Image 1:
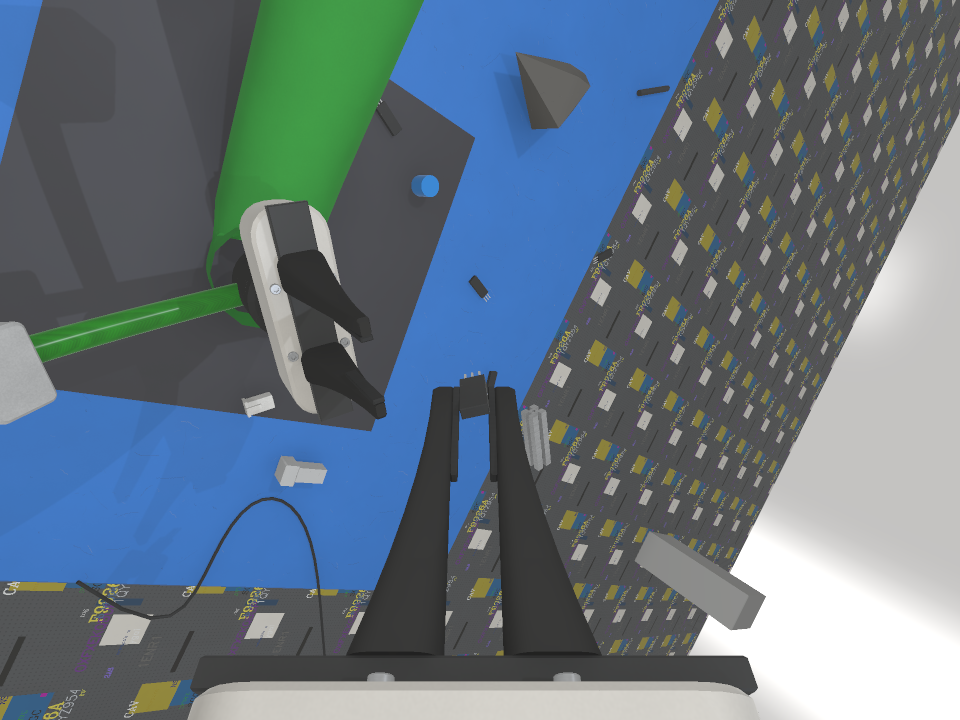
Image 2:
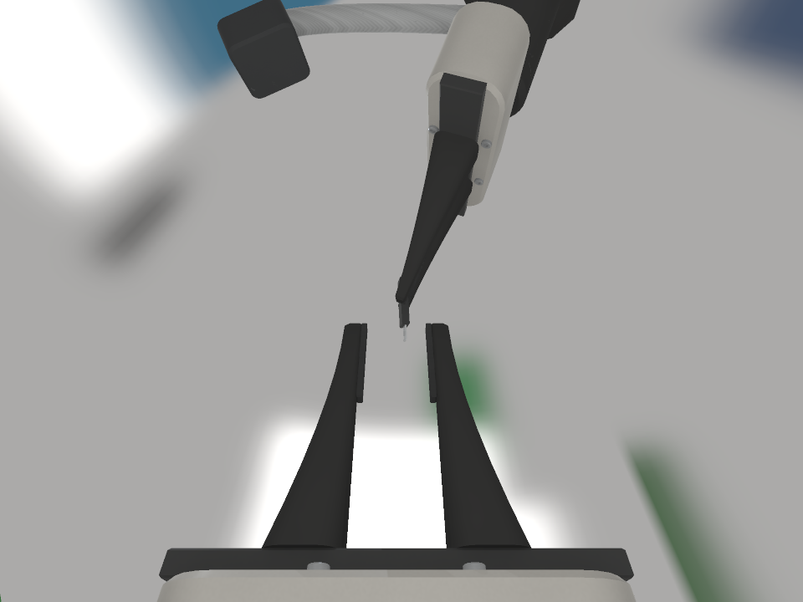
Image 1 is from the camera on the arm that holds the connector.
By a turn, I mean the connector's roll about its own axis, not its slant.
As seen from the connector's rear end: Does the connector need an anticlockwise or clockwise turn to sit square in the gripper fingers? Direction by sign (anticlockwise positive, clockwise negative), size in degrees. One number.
-13
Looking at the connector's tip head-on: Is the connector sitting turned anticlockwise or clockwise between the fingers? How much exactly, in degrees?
13° clockwise
